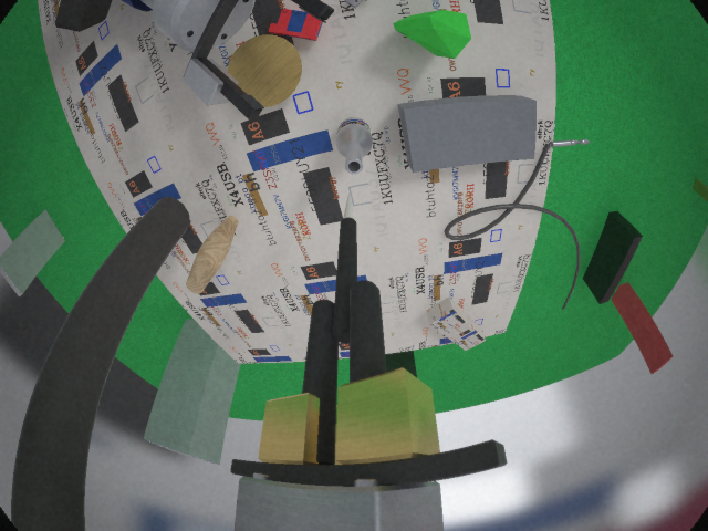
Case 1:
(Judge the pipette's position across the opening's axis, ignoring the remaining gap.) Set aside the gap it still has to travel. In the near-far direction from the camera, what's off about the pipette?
It's too far from the camera.

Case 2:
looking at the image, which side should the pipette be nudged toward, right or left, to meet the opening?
right

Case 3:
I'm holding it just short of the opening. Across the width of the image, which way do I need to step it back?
To the right.

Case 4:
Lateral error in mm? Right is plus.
-2.9 mm
